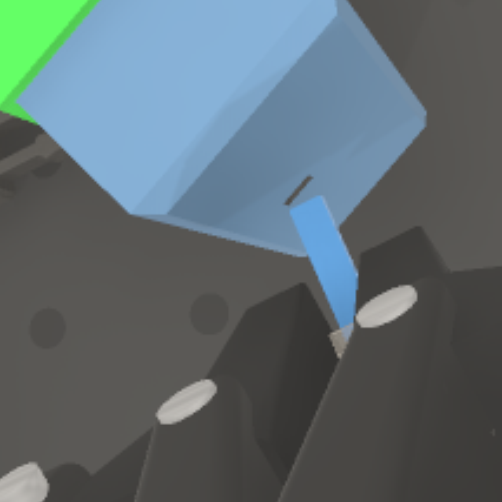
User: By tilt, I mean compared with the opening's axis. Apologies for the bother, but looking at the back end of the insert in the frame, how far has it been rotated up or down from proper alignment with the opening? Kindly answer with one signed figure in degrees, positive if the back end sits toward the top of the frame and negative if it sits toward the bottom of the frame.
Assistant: -23°
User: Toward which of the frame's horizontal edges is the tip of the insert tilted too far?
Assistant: Toward the top edge
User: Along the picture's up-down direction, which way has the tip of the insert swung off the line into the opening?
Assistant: Upward
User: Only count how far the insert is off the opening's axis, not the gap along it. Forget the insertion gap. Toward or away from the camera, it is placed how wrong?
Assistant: Too much toward the camera
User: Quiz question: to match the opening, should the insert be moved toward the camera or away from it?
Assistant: Away from it
